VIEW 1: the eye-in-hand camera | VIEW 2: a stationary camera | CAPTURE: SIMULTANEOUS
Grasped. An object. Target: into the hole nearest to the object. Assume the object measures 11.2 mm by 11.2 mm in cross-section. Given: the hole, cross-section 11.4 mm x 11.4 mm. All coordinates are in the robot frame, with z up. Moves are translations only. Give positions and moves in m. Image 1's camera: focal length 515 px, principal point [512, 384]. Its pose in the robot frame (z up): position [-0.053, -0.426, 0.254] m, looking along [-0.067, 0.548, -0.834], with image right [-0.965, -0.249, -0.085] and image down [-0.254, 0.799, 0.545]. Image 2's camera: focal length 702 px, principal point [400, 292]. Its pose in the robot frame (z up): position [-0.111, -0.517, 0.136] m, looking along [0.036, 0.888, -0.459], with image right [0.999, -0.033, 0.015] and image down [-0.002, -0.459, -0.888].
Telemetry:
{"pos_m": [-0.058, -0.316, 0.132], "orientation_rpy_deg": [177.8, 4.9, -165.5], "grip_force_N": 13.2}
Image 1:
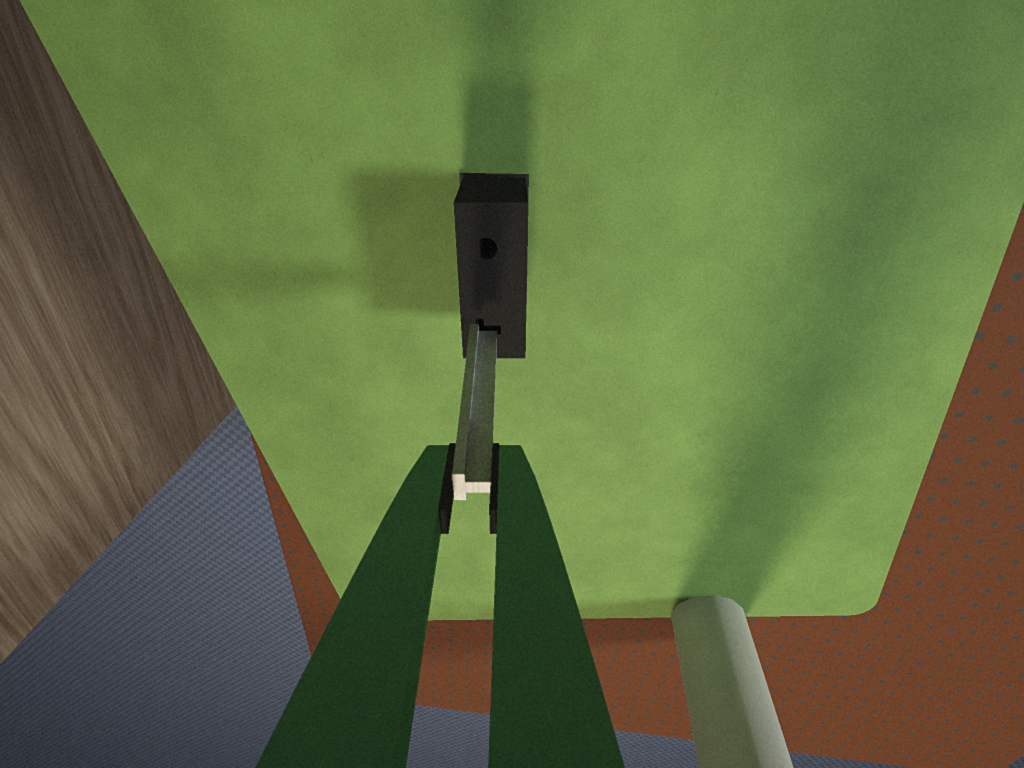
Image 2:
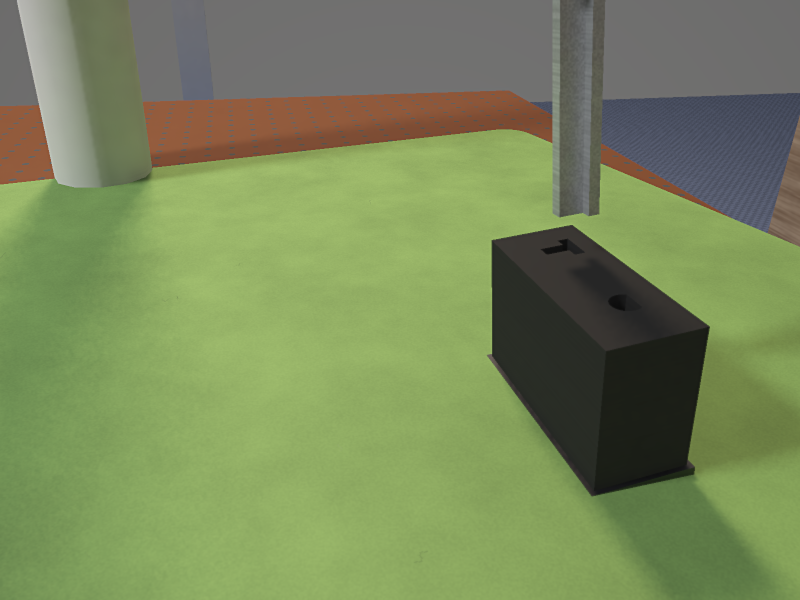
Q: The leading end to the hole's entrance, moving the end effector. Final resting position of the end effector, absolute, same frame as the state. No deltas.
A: [-0.059, -0.312, 0.118]
